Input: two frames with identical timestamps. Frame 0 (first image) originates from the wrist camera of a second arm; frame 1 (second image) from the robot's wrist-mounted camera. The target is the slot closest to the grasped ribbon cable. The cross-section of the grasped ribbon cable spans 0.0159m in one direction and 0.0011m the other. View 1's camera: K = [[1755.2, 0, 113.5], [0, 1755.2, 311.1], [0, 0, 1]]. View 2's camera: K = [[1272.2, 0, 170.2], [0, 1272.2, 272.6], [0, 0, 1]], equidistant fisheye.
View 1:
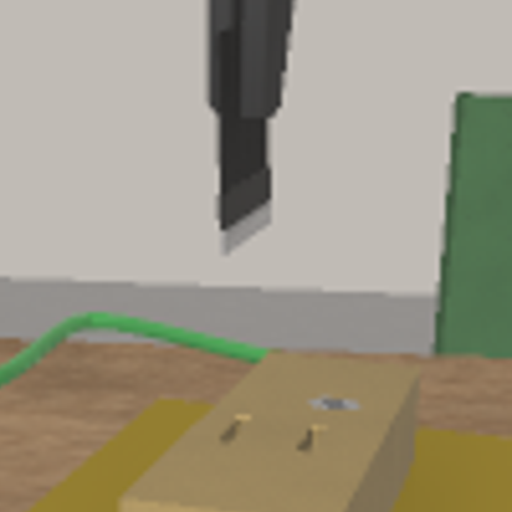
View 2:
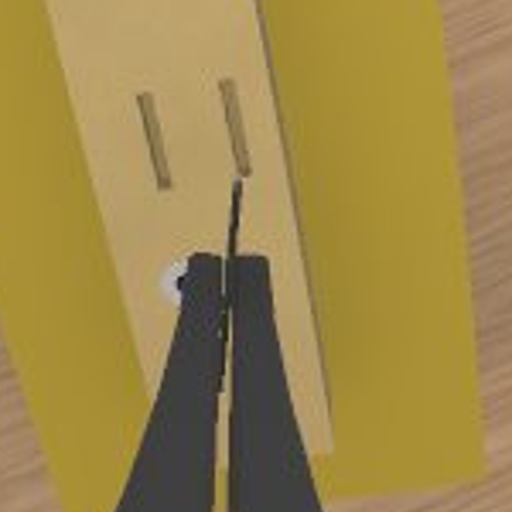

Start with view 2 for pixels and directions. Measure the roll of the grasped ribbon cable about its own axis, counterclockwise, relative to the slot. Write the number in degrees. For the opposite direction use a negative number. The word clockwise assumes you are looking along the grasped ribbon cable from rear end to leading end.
-15
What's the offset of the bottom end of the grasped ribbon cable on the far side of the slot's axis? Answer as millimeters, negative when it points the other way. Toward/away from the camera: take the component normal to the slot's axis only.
-0.1
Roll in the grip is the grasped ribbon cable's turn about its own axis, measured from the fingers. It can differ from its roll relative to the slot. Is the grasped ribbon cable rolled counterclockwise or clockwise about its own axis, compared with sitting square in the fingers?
Clockwise
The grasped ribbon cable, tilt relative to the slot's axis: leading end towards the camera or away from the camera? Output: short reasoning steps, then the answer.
Leading end at (232, 231)
30 mm back along its center line: (227, 307)
If it were straight, that would be at (229, 363)
The difference has a component of 51.5 px towards the camera
At about 7.41 px/mm, that's 51.5 / 7.41 = 7.0 mm
Its rear end leans asin(7.0 / 30) = 13° that way, so its leading end points away from the camera
Answer: Away
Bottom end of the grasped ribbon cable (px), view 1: (245, 238)
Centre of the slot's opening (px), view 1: (233, 429)
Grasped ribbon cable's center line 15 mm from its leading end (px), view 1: (244, 149)
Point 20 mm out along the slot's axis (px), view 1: (240, 310)
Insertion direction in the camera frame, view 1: [-0.05, 0.98, 0.18]
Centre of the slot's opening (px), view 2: (235, 130)
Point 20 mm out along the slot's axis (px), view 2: (234, 190)
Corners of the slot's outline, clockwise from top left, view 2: (219, 82), (232, 80), (251, 177), (239, 179)
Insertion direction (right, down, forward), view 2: [0.05, -0.52, 0.85]
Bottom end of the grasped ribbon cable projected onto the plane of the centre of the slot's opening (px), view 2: (235, 129)
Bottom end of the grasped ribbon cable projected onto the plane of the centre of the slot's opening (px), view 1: (233, 429)
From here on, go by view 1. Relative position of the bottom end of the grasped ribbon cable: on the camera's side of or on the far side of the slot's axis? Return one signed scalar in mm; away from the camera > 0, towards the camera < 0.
-0.1
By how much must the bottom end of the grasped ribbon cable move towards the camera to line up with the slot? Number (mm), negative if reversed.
-0.1
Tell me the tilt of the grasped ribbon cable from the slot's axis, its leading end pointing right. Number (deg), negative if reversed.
4
